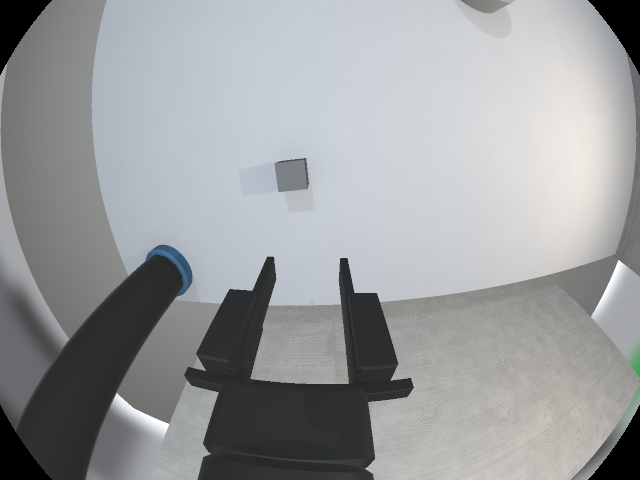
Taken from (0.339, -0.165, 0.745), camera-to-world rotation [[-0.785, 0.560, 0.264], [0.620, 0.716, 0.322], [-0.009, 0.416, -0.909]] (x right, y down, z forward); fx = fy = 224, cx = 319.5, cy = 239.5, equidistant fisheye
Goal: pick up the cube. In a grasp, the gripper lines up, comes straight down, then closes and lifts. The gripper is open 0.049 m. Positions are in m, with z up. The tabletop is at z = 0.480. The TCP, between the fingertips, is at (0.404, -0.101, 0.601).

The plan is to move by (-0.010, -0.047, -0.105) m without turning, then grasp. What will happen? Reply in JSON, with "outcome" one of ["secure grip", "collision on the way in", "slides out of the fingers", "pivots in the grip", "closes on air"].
{"outcome": "secure grip"}

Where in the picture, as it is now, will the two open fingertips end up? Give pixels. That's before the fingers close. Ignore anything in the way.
(272, 186) and (315, 186)

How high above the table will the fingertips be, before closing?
0.016 m

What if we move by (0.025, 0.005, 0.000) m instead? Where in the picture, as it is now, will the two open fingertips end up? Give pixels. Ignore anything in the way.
(258, 288) and (317, 290)

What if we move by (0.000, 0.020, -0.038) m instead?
(297, 261) and (348, 262)

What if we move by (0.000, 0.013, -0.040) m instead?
(292, 255) and (344, 256)

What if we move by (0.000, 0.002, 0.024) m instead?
(271, 289) and (343, 291)

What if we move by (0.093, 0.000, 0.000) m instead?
(210, 315) and (257, 320)

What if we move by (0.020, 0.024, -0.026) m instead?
(282, 281) and (334, 282)

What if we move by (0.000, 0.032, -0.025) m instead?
(304, 277) and (357, 278)

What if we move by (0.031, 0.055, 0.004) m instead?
(293, 328) and (347, 329)
